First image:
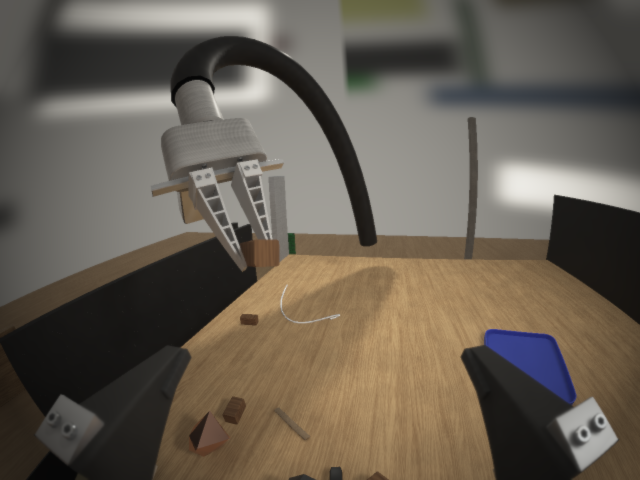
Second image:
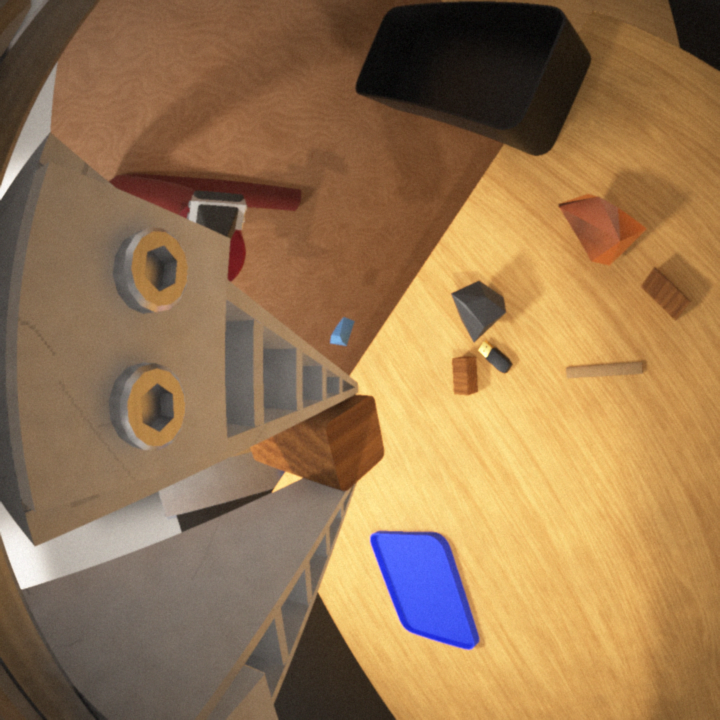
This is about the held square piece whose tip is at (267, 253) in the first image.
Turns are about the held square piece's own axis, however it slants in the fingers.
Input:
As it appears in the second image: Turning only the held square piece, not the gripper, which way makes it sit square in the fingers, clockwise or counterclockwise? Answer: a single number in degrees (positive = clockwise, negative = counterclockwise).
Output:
+18

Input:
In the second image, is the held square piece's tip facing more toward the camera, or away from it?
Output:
away

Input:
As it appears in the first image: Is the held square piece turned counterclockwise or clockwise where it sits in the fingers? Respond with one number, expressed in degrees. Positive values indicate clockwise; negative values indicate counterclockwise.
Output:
+18

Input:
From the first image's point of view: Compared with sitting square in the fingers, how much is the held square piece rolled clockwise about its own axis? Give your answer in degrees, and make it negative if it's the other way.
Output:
+18
